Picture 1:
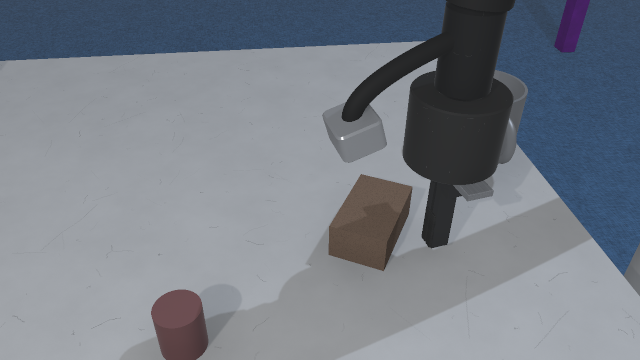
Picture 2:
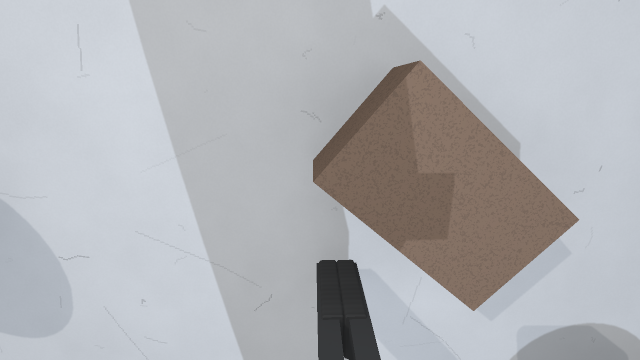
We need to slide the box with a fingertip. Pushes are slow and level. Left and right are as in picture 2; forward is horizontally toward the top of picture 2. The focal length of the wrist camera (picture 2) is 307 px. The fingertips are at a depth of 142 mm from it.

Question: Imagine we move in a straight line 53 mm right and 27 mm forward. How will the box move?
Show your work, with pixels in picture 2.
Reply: The push goes from (336, 277) to (456, 222).
In picture 2, it goes mostly right.
The center of mass is at (432, 186). Projected to the push's height, it's at (428, 183).
The push's line passes below the center of mass.
Pushing right, below the center of mass, turns it counterclockwise.
Answer: It slides, and turns counterclockwise by about 35° (seen from above).

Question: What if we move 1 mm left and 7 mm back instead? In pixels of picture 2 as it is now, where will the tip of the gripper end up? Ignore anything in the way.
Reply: (334, 290)
